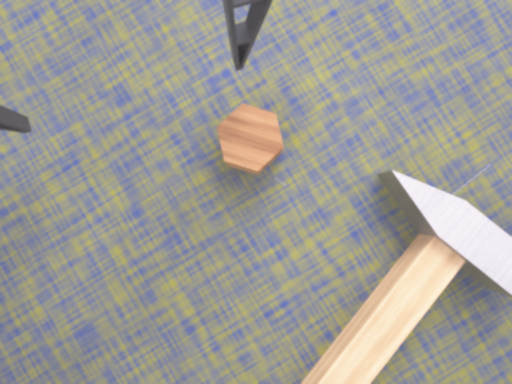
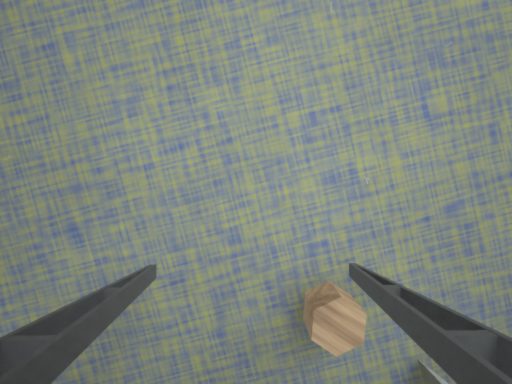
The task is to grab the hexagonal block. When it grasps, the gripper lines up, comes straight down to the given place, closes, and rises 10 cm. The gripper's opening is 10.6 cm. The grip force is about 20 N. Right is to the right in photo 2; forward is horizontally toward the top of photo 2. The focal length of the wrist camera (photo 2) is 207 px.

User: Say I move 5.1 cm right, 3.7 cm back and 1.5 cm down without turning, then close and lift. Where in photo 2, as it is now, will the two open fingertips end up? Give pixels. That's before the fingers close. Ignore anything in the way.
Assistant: (250, 319) and (417, 317)

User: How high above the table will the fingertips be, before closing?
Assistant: 1.1 cm

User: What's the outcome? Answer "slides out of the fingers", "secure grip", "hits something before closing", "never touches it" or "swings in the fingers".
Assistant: secure grip
